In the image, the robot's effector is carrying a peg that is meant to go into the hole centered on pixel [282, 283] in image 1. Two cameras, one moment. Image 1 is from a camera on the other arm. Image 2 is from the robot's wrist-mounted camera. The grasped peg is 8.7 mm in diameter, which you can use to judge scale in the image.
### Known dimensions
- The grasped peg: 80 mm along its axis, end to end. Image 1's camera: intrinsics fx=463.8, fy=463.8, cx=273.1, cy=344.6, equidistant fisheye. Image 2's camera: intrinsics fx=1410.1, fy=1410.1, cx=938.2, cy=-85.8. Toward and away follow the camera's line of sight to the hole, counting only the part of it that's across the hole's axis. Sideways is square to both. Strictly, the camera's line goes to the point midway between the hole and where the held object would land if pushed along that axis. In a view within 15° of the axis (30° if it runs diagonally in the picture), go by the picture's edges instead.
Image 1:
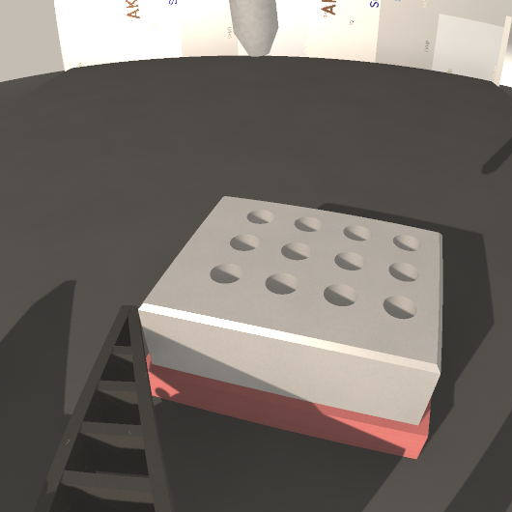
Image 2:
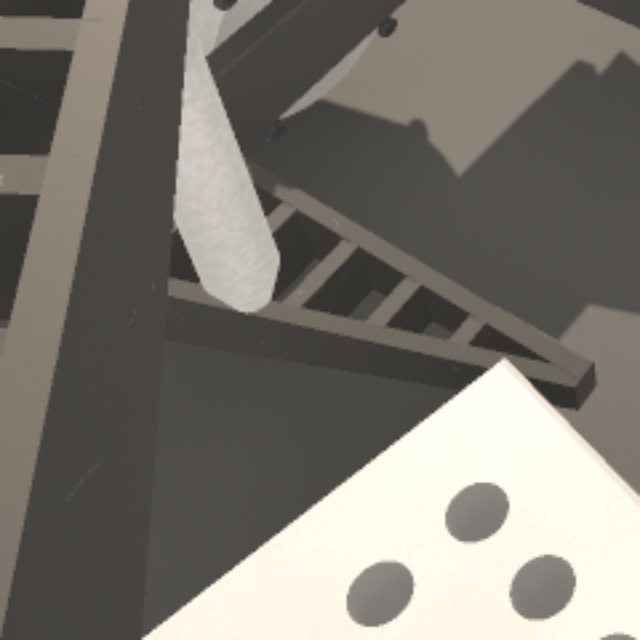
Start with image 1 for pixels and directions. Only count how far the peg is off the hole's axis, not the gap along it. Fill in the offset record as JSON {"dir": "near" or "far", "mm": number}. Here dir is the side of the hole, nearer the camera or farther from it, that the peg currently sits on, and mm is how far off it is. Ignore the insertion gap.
{"dir": "near", "mm": 6}
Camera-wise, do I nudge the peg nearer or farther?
farther
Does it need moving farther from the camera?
Yes.
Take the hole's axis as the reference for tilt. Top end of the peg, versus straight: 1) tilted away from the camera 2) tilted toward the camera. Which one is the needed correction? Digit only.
1
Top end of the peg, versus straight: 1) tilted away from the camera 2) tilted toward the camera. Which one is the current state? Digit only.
2
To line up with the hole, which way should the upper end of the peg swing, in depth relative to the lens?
Away from the lens
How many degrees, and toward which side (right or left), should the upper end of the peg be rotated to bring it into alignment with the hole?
6.1° to the right
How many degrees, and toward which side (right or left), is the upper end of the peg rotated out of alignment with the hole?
6.1° to the left
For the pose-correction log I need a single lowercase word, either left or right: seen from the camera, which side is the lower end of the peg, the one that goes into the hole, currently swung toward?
right
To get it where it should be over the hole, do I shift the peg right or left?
right
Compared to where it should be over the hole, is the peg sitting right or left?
left
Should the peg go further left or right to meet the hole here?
right
